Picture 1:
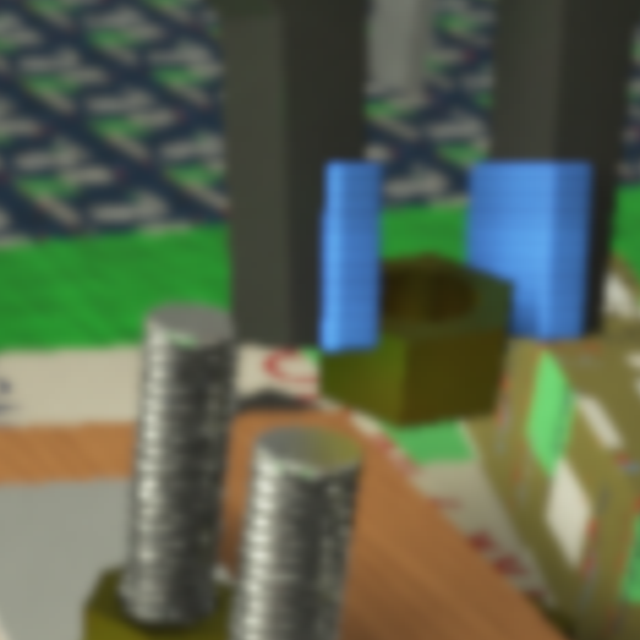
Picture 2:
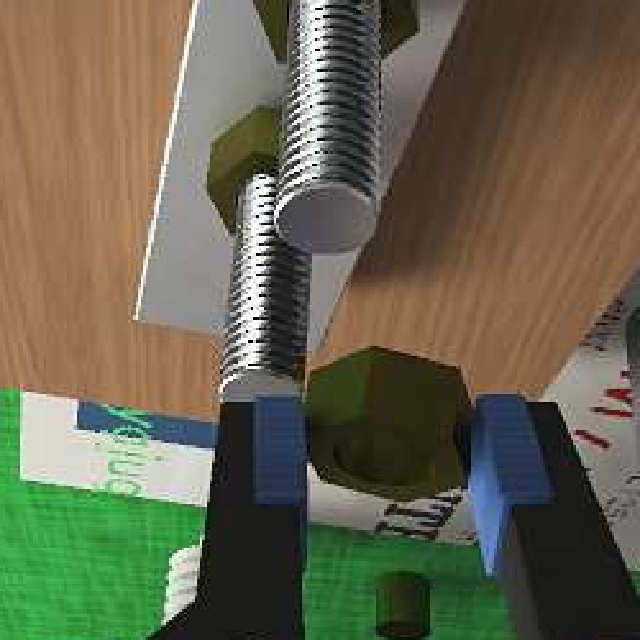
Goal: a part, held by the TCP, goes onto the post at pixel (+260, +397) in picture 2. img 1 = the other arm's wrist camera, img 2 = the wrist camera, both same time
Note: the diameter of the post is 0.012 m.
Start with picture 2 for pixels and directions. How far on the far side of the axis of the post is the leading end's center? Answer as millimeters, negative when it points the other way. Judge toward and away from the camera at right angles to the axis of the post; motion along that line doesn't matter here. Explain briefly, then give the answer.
Picture 2: leading end at (393, 392), post at (260, 397)
Picture 1: leading end at (411, 384), post at (309, 446)
Let g be the gap along the axis, d the offset away from picture 2's camera, and s the offset to the right in picture 2
s ≈ 17.3 mm
In picture 2 it looks -2.1 mm out along the axis: 0.84 g + 0.55 d - 0.04 s = -2.1
In picture 1 it looks 7.8 mm out along the axis: 0.92 g - 0.3 d + 0.23 s = 7.8
Solving: g = 2.2 mm, d = -5.9 mm
=> -5.9
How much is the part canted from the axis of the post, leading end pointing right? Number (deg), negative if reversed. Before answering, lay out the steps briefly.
Leading end at (393, 392)
10 mm back along its center line: (383, 460)
If it were straight, that would be at (393, 459)
The difference has a component of 9.8 px left
At about 8.18 px/mm, that's 9.8 / 8.18 = 1.2 mm
Its rear end leans asin(1.2 / 10) = 7° that way, so its leading end points right
=> 7
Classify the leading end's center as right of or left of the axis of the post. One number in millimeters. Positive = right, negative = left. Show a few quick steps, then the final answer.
Leading end at (393, 392), post at (260, 397)
Gap along the axis ≈ 2.2 mm
Pushed straight on, it lands at (393, 378)
Its miss has a component of 131.6 px right
Scale that way ≈ 7.6 px/mm
Offset = 131.6 / 7.6 = 17.3 mm
=> 17.3
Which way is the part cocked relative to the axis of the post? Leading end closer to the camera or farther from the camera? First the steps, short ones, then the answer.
If it were straight, the part would be seen about 56° from end-on
It's seen about 59° from end-on
Its rear end leans 59 - 56 = 3° farther from the camera, so its leading end points closer to the camera
=> closer
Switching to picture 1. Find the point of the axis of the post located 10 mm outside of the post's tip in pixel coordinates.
(321, 352)
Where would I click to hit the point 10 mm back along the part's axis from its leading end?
(419, 296)
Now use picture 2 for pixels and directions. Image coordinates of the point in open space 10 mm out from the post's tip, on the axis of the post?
(255, 461)
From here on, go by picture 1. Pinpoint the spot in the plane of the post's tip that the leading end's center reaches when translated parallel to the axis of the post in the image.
(408, 403)
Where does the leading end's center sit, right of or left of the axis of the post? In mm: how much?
9.8 mm right
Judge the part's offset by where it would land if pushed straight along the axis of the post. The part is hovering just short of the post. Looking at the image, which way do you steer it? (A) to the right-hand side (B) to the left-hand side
B
